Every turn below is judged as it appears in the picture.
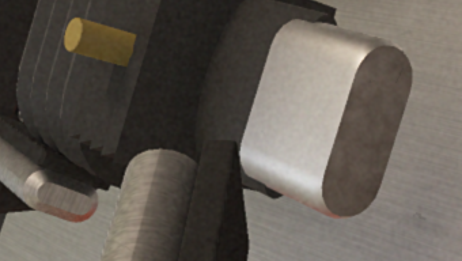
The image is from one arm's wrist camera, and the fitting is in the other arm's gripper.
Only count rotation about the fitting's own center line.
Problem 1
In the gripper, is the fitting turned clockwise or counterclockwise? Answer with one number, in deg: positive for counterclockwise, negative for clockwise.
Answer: 9
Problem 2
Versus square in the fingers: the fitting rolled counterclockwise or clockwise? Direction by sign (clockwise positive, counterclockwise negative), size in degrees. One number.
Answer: -9
